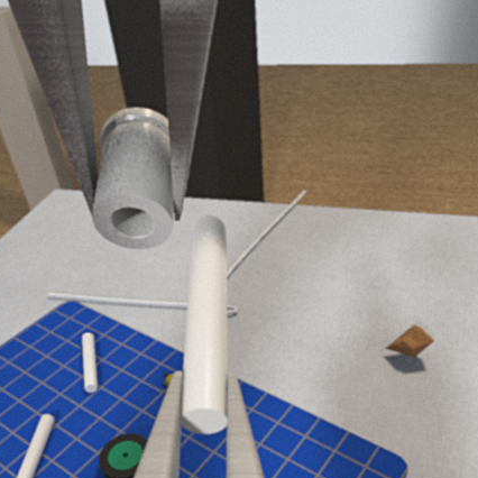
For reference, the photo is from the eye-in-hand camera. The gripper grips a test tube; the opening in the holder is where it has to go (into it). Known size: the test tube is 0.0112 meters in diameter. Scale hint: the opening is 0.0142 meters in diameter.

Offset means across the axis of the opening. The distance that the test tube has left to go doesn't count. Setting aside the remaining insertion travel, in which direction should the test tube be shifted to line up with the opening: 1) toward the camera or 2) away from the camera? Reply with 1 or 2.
2
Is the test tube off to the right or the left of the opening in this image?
The right
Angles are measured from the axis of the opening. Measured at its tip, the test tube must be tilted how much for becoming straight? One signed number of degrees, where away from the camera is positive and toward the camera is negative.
-12°
